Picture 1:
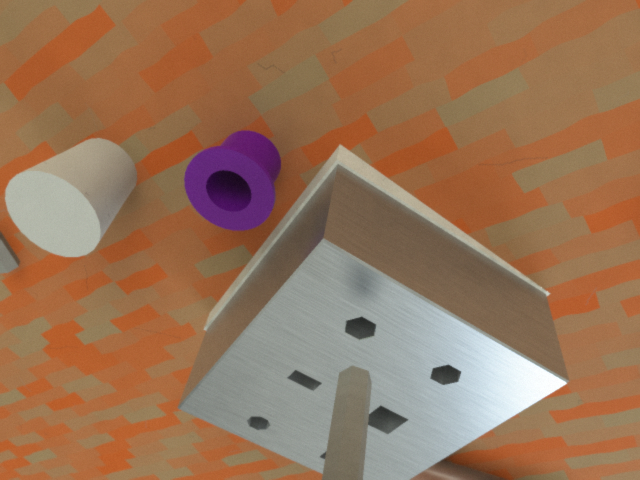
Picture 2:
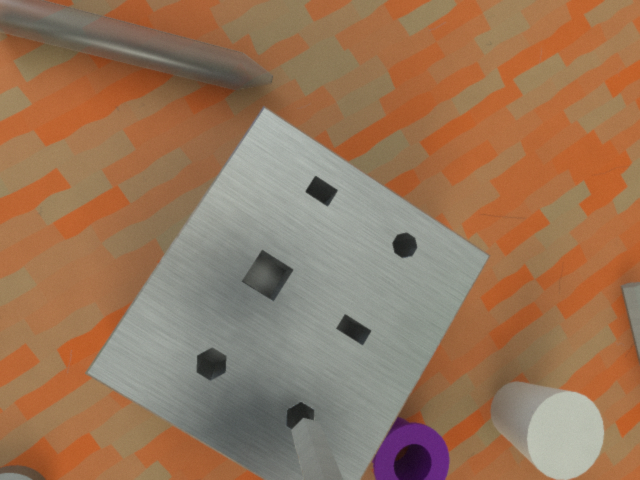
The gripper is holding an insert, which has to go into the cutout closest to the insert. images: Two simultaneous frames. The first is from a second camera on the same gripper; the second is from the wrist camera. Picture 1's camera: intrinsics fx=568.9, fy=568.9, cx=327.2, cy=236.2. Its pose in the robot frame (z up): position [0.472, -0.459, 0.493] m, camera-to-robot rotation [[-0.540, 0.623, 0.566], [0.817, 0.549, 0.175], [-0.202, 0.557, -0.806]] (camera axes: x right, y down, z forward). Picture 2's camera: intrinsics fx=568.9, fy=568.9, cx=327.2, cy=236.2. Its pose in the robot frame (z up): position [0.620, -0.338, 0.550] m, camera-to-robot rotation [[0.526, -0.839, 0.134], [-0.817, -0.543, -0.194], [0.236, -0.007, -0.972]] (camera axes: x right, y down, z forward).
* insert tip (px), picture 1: (355, 378)
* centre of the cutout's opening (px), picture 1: (360, 328)
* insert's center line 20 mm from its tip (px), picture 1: (348, 432)
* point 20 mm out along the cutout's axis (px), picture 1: (355, 378)
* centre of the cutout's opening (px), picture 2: (300, 418)
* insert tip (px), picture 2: (307, 433)
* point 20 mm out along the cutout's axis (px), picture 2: (307, 434)
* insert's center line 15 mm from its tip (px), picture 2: (314, 454)
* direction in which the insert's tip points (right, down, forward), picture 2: [-0.17, -0.05, 0.98]
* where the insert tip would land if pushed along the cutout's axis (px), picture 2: (300, 417)
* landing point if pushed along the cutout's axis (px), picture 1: (360, 328)

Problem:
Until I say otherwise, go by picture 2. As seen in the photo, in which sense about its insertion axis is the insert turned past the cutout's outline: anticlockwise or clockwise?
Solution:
anticlockwise

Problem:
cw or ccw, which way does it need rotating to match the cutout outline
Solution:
cw

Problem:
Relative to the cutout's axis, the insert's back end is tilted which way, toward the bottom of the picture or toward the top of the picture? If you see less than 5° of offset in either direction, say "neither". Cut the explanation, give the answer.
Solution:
down

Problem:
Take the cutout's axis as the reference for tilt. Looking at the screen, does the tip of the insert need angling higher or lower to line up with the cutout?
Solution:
Lower

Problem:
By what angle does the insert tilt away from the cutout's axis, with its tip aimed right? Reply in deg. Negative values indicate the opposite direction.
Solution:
-1

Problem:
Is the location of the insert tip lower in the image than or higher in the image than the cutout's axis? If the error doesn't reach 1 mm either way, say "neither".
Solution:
neither

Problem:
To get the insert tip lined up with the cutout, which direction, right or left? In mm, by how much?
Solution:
0.1 mm left
